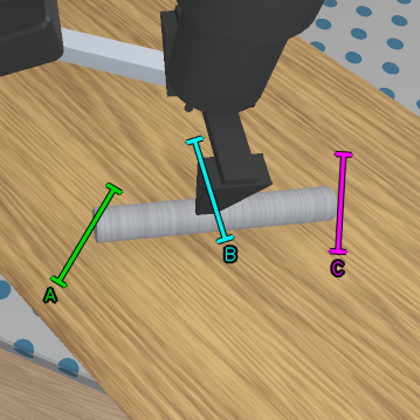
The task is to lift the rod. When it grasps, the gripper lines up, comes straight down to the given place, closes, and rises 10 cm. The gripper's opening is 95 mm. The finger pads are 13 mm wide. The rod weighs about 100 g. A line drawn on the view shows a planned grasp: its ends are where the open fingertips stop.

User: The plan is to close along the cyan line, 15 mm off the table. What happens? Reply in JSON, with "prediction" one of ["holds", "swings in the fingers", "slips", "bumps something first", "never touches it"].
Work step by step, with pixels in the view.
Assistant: Open fingertips: (194, 140) and (225, 239)
Way in: clear.
The fingers overlap it by 13 mm from their tips.
Width at the pads: 27 mm
Once gripped, the pads press on it about 5° from head-on.
Weight: about 100 g
Center of mass: (212, 214), 3 mm horizontally from the middle of where it's gripped
The pads can hold that.
Answer: {"prediction": "holds"}
